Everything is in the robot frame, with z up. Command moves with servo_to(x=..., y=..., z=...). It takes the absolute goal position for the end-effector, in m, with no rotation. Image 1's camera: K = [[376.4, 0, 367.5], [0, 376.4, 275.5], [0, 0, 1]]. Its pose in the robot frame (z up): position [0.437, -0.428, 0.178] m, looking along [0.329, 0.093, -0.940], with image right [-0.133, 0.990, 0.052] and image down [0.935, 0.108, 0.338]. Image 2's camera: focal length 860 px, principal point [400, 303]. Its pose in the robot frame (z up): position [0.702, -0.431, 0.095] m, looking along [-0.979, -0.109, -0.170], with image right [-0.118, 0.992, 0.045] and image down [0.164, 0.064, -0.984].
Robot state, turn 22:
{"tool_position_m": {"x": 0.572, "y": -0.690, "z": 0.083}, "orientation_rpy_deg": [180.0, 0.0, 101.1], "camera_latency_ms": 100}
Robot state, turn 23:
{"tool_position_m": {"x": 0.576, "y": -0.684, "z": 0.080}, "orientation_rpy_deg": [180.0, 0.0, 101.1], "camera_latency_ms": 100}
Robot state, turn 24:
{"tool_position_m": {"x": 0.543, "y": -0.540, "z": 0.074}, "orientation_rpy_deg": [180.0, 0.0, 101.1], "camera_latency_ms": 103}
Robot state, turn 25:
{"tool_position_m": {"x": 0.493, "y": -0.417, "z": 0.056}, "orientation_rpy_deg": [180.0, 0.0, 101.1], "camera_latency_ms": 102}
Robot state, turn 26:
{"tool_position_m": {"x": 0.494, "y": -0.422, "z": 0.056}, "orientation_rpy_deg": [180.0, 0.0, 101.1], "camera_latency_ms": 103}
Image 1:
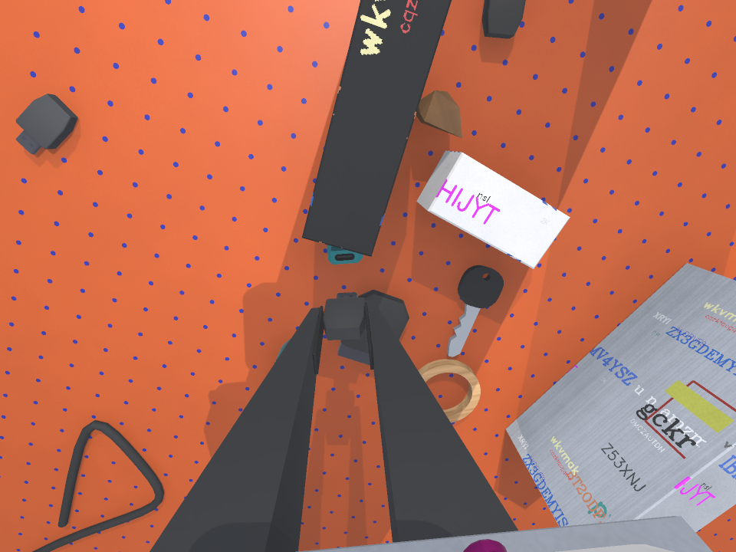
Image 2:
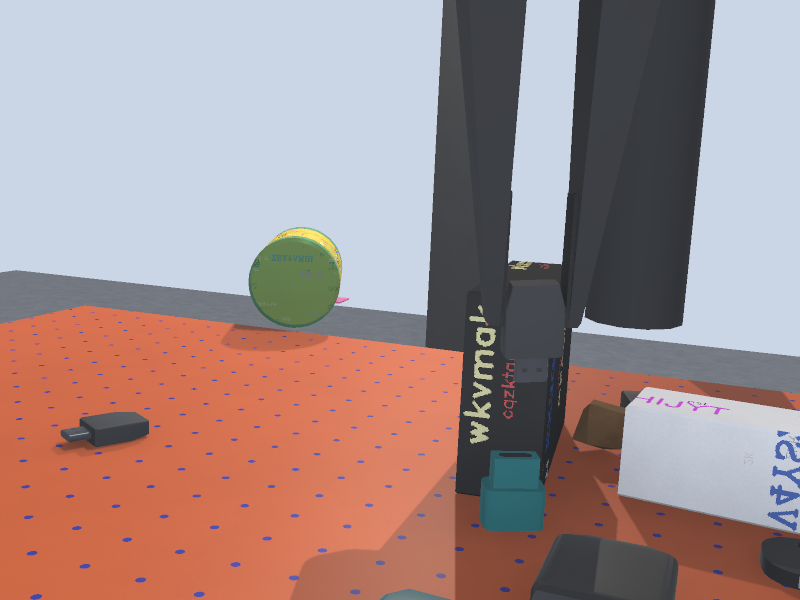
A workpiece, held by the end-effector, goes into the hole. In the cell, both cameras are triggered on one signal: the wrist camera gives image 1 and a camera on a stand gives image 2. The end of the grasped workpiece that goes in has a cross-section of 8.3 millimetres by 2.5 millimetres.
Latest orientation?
[180.0, 0.0, 101.1]
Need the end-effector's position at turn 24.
{"x": 0.543, "y": -0.540, "z": 0.074}
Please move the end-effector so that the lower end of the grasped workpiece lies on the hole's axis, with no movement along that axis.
servo_to(x=0.485, y=-0.424, z=0.056)
